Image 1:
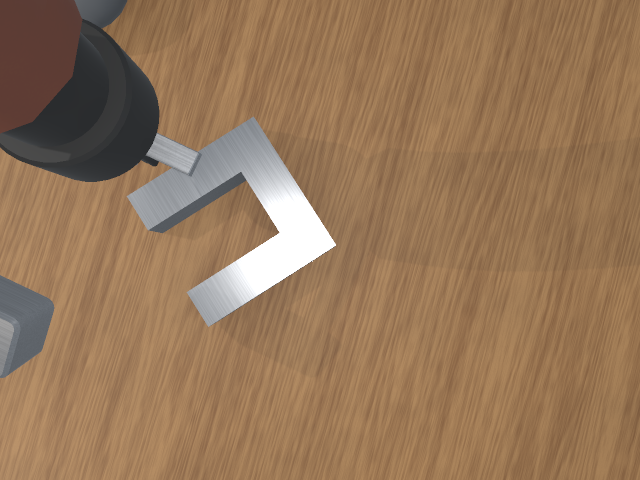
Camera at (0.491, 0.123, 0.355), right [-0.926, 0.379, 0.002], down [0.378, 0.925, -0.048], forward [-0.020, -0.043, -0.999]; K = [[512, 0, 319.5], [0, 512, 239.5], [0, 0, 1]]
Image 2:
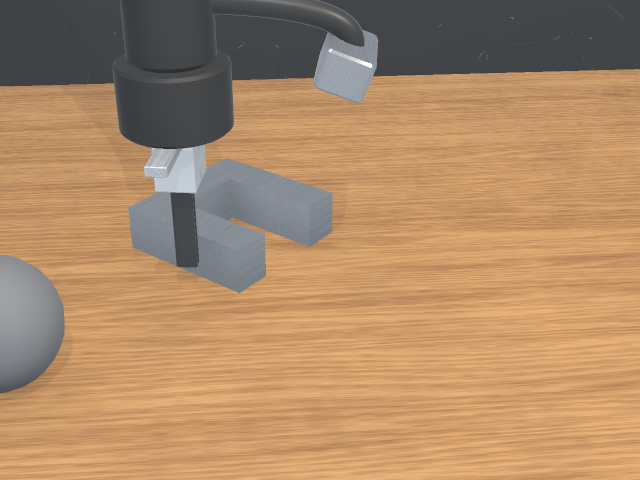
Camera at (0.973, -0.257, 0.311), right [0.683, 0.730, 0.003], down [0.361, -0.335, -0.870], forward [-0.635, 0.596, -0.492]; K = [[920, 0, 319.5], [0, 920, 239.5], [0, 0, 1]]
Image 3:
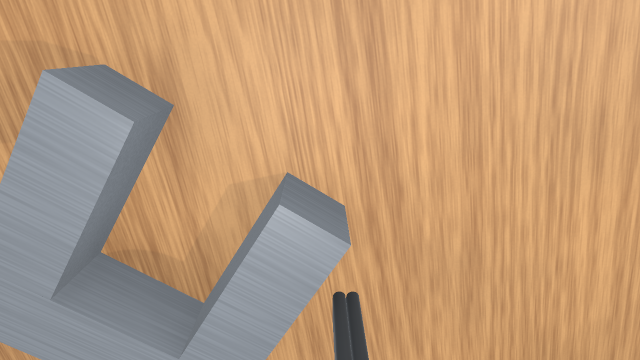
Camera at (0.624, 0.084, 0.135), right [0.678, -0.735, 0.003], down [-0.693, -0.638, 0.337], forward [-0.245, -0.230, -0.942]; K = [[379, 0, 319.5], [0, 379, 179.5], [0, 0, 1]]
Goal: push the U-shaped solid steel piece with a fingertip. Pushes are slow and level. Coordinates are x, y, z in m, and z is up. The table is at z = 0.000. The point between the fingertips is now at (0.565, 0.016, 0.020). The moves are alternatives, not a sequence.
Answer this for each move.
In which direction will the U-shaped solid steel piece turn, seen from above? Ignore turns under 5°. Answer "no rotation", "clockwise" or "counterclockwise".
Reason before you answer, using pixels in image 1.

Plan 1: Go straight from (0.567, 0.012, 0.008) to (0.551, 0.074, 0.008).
Center of mass: (243, 217)
Path: (155, 156) to (209, 230)
Looking along the push, its line passes 0.024 m right of the center of mass.
Pushing on the right turns it counterclockwise.
Answer: counterclockwise

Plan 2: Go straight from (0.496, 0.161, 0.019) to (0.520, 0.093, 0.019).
Center of mass: (243, 217)
Path: (334, 320) to (261, 239)
Looking along the push, its line passes 0.001 m left of the center of mass.
That leaves almost no lever to turn it.
Answer: no rotation

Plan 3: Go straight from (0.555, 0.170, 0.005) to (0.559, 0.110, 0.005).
Center of mass: (243, 217)
Path: (257, 365) to (219, 284)
Looking along the push, its line passes 0.036 m left of the center of mass.
Pushing on the left turns it clockwise.
Answer: clockwise

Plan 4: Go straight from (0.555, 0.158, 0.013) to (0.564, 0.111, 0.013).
Center of mass: (243, 217)
Path: (249, 349) to (211, 288)
Looking along the push, its line passes 0.044 m left of the center of mass.
Pushing on the left turns it clockwise.
Answer: clockwise

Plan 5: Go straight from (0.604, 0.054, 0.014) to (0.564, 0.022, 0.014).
Center of mass: (243, 217)
Path: (122, 232) to (160, 165)
Looking along the push, its line passes 0.066 m left of the center of mass.
Pushing on the left turns it clockwise.
Answer: clockwise
